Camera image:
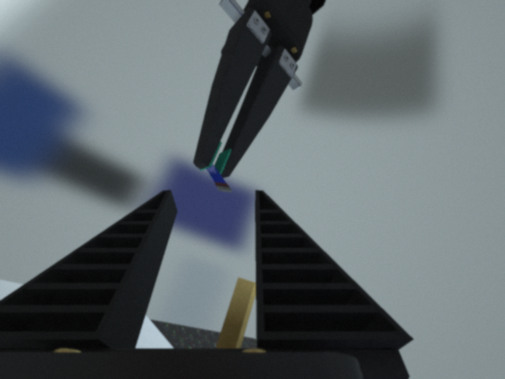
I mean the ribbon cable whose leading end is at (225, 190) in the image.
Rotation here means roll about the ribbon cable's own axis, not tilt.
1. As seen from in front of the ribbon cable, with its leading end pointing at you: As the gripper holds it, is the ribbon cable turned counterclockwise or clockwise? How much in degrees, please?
22.7° counterclockwise
